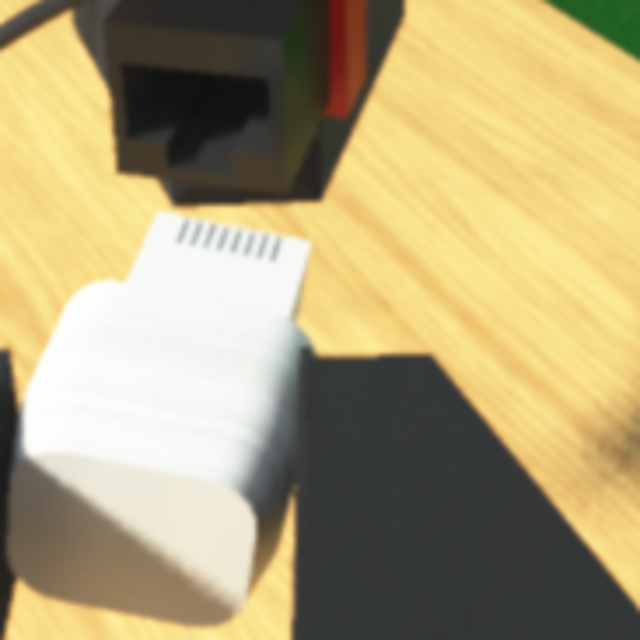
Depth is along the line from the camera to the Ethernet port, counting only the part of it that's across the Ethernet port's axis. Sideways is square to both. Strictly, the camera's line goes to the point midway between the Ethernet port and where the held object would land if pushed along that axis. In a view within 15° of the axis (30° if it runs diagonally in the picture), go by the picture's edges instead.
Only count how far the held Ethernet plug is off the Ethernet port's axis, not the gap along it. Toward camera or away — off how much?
2.5 mm away from the camera.
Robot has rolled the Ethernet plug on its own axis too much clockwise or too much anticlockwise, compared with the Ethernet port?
clockwise
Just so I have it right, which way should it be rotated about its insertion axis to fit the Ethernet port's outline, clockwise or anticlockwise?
Anticlockwise
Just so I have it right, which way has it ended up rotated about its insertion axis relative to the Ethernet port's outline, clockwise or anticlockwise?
Clockwise
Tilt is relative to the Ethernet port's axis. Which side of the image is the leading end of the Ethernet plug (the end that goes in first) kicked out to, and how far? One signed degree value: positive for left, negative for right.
3°
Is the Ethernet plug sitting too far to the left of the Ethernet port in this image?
No
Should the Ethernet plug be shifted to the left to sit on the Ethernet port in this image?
Yes
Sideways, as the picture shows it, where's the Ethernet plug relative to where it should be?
Too far right
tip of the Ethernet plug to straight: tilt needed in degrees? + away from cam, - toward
-4°
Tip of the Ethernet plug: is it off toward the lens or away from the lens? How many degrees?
Away from the lens, 4°
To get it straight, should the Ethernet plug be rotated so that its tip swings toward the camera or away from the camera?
Toward the camera
